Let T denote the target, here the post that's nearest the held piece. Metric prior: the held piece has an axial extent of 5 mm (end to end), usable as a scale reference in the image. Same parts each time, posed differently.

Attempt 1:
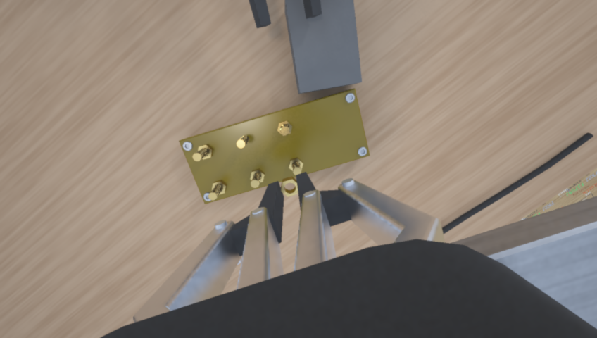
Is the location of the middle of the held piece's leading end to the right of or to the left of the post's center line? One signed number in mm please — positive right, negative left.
-5.7

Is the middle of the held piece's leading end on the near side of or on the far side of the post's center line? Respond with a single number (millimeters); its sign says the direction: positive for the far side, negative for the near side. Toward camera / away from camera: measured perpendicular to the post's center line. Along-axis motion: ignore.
0.0

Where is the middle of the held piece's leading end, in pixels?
[289, 184]

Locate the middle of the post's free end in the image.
[297, 171]

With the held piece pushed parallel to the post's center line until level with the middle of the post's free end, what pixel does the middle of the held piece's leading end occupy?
[288, 172]

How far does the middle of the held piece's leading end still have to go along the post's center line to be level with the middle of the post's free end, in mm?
Hard to tell from this far: roughly 22 to 41 mm. A closer look would help.

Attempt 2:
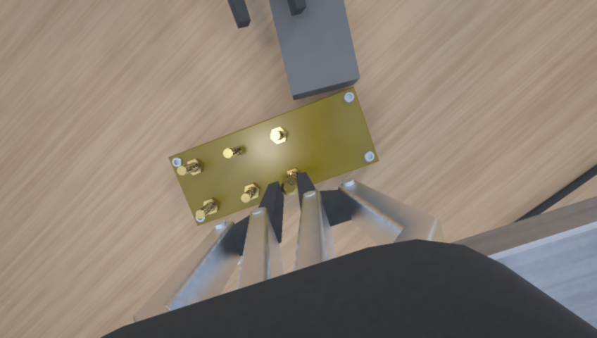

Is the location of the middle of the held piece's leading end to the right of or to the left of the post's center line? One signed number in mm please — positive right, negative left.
-1.1

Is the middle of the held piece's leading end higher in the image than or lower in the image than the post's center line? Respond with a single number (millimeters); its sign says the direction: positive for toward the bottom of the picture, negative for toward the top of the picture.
1.7

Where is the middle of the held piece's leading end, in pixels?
[290, 185]

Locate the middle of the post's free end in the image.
[292, 181]

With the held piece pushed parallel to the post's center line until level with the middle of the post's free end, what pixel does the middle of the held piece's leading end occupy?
[290, 184]

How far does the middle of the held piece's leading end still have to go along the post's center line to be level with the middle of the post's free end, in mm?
Hard to tell when looking along the axis: roughly 0 to 16 mm. A side view would settle it.

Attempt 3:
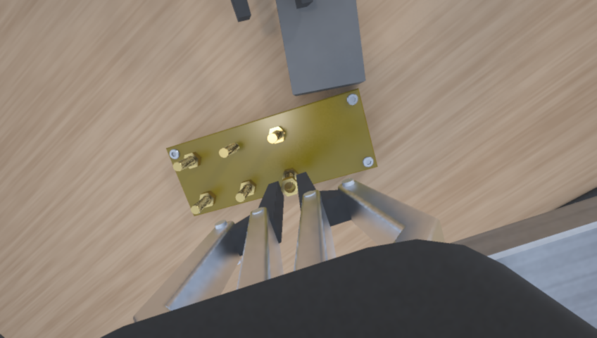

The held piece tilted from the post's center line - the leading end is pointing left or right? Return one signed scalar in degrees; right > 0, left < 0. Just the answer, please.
-5

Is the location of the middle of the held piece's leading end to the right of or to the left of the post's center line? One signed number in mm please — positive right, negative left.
1.5

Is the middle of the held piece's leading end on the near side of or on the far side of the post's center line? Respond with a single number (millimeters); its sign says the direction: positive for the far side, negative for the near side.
-1.3

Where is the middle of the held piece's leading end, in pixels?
[289, 185]

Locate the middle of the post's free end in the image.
[287, 184]

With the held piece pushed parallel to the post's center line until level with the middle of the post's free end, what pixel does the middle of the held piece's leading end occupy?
[290, 183]

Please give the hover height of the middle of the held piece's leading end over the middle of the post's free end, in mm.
2.4

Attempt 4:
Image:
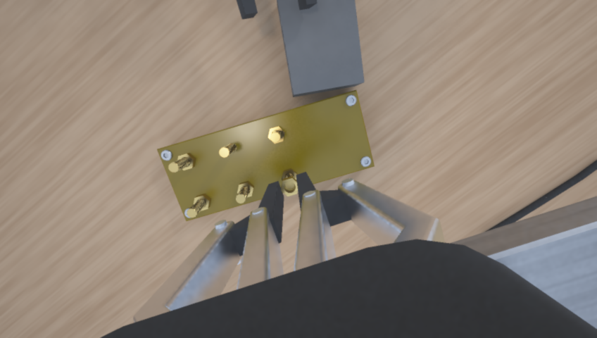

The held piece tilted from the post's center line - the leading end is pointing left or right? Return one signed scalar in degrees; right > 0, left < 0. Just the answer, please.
0

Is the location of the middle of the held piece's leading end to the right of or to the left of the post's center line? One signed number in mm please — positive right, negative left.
0.0

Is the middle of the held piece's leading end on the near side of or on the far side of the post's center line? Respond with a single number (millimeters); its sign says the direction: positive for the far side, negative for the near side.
0.0

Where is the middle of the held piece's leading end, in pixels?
[289, 185]

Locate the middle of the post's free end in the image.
[289, 184]

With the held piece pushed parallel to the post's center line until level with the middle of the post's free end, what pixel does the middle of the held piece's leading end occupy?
[289, 184]

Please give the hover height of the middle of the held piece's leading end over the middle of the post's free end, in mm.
1.0

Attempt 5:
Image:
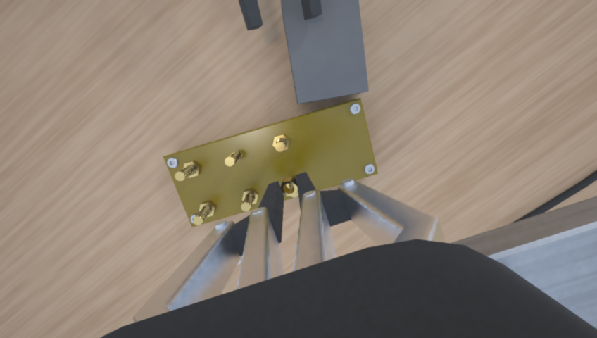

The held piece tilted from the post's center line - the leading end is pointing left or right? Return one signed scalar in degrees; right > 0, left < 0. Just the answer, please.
14

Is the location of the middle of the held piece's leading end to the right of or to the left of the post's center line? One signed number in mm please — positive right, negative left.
-1.8

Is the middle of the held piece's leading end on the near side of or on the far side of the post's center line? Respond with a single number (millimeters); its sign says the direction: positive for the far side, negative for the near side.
-6.1

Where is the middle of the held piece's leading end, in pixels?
[291, 184]

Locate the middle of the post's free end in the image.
[294, 193]

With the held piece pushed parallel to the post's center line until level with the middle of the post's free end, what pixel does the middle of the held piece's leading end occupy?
[291, 183]

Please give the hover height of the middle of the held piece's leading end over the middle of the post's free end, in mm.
1.8

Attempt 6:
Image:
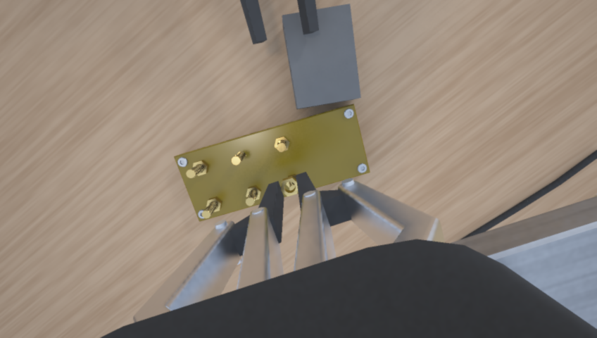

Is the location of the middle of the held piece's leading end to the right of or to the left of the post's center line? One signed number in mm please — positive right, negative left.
-2.4

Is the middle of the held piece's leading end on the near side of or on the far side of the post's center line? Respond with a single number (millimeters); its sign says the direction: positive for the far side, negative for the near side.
-8.0

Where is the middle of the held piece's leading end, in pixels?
[289, 185]

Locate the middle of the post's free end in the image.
[293, 189]

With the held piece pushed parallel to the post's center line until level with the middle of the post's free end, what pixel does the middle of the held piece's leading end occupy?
[289, 177]

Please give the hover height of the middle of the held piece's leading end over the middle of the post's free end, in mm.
17.9
